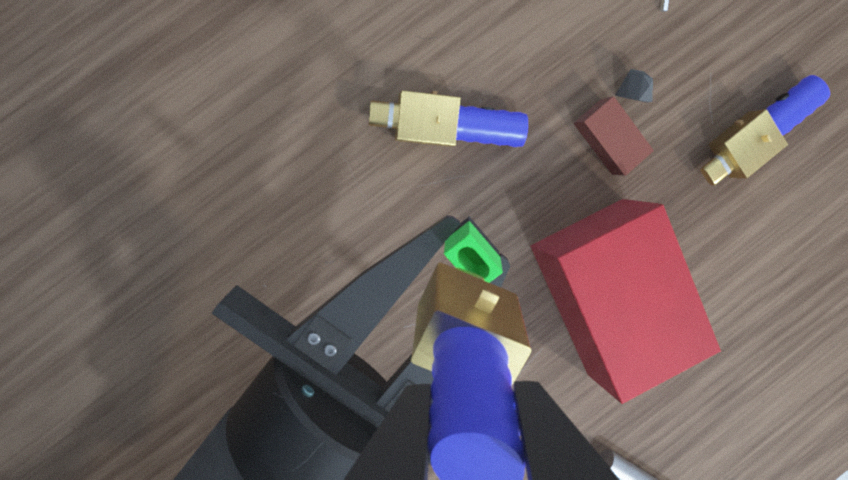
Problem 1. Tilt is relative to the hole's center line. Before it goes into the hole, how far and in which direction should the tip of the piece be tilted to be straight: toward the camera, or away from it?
2° away from the camera

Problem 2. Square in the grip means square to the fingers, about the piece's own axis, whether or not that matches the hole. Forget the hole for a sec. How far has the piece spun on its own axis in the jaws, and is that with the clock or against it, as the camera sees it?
27 degrees with the clock

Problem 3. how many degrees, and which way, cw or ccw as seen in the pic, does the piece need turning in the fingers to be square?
27° ccw

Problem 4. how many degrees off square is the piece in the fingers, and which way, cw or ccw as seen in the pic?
27° cw

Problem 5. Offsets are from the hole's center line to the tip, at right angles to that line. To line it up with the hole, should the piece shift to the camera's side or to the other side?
the other side

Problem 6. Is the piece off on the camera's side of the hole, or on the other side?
the camera's side

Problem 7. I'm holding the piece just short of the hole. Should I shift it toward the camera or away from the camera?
I should shift it away from the camera.

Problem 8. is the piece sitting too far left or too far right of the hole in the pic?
too far left

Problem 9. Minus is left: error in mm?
-2.5 mm

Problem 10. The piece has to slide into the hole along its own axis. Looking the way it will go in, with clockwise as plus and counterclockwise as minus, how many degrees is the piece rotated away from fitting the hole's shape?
-26°

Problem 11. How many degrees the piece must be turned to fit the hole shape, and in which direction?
26° clockwise

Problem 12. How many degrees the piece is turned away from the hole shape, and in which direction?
26° counterclockwise
